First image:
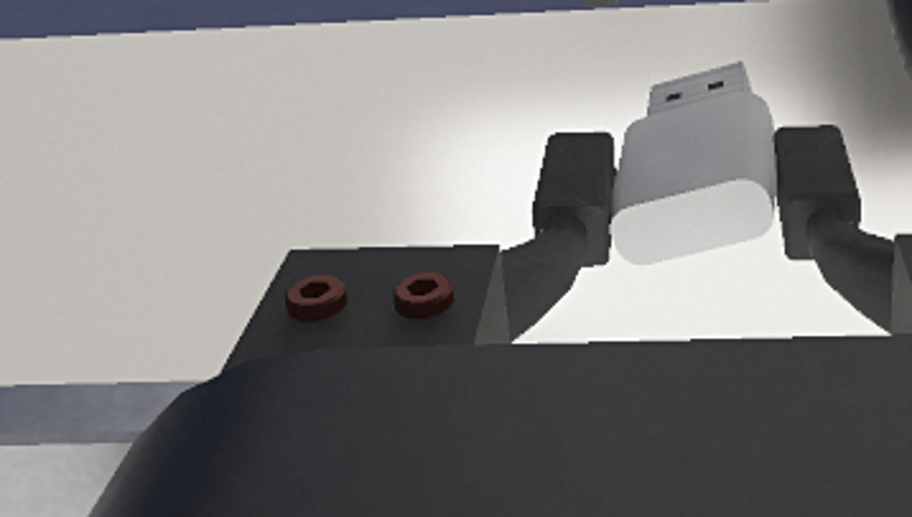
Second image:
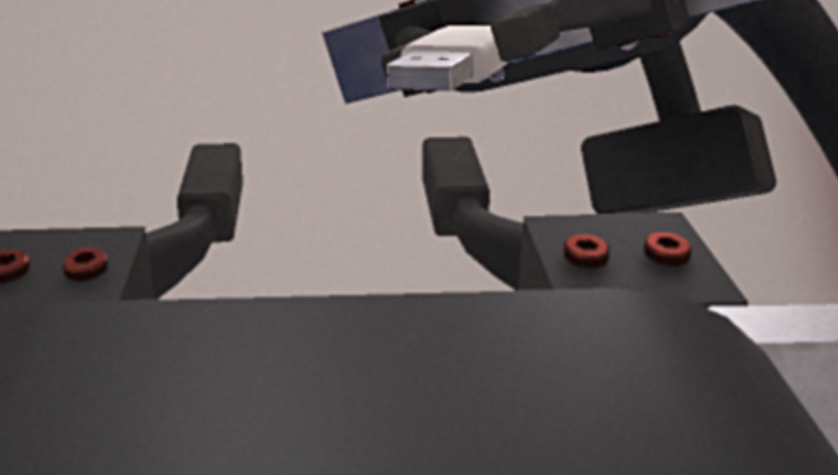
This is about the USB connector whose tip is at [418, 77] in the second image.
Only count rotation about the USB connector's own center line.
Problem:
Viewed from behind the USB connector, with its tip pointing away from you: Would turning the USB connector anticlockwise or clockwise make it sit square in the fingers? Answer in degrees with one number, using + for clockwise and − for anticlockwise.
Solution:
+16
